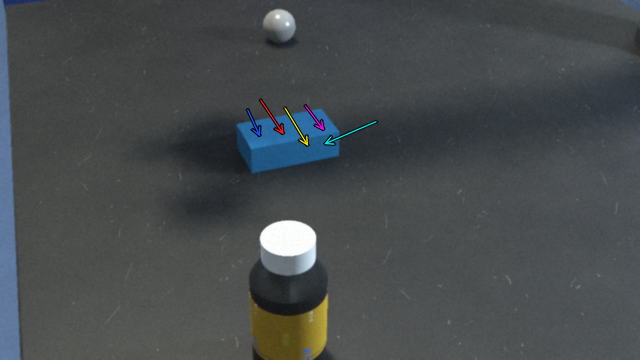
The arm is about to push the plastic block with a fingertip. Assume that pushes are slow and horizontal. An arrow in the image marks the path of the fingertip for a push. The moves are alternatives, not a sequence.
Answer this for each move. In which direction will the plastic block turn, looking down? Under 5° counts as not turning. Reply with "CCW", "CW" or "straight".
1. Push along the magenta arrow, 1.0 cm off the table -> CW
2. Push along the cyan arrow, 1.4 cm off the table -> CW
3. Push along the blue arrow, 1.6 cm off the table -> CCW
